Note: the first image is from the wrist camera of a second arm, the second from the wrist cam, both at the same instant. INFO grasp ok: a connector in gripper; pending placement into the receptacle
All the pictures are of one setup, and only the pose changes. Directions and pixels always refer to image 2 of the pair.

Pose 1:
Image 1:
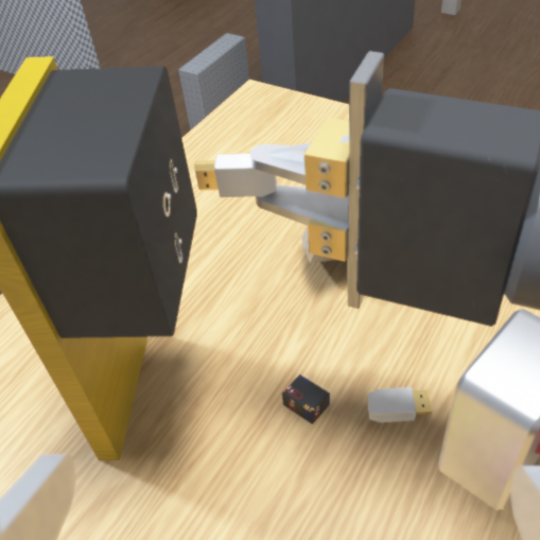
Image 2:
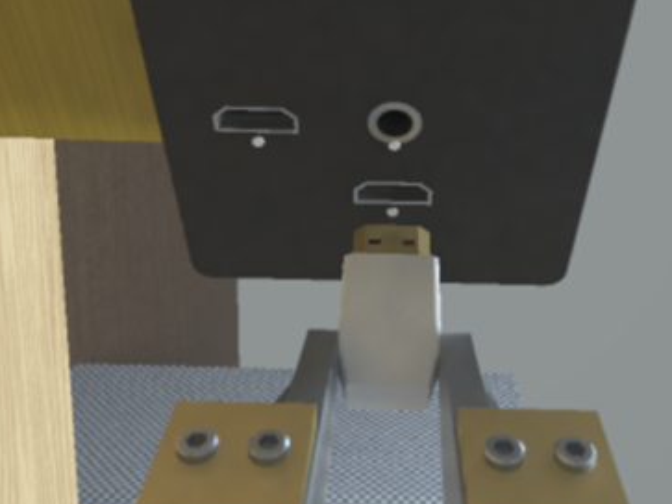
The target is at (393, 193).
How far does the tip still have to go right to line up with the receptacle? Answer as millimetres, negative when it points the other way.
0
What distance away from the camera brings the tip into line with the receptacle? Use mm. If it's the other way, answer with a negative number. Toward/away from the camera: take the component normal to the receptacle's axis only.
0
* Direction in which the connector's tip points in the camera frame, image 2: [0.01, -0.65, 0.76]

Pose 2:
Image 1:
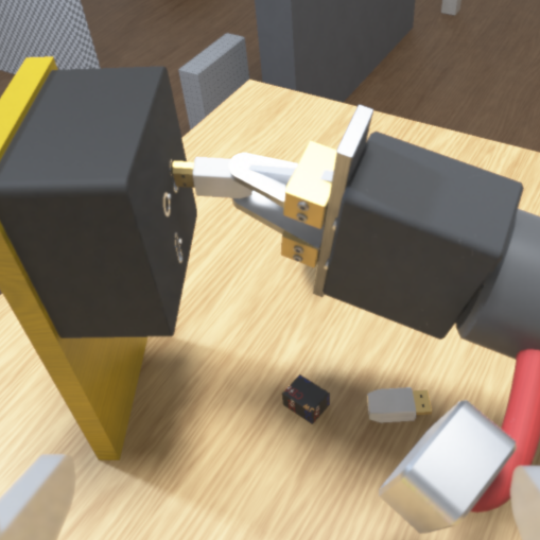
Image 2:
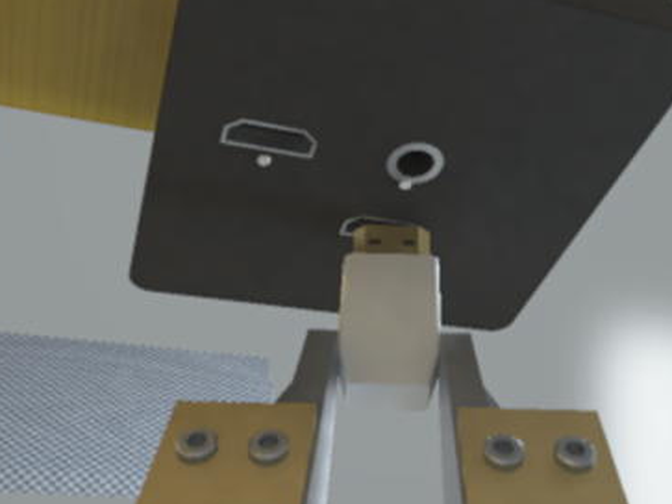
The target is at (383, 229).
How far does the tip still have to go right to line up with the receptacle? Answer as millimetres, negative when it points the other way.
-2
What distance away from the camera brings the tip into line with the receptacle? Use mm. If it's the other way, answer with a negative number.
0
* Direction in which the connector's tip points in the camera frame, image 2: [0.01, -0.65, 0.76]

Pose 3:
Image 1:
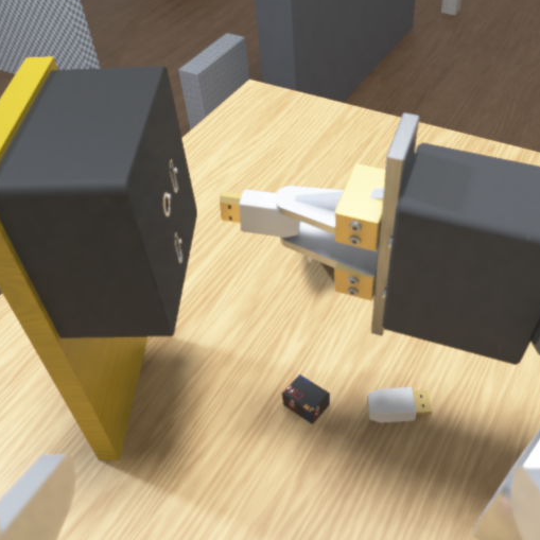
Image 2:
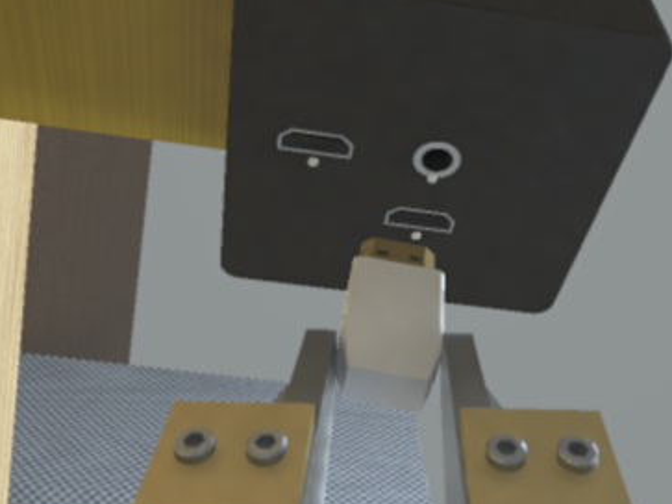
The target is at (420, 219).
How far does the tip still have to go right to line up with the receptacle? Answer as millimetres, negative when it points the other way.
5
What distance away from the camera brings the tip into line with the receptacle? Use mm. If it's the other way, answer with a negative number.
14
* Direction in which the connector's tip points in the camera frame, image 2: [0.06, -0.50, 0.87]
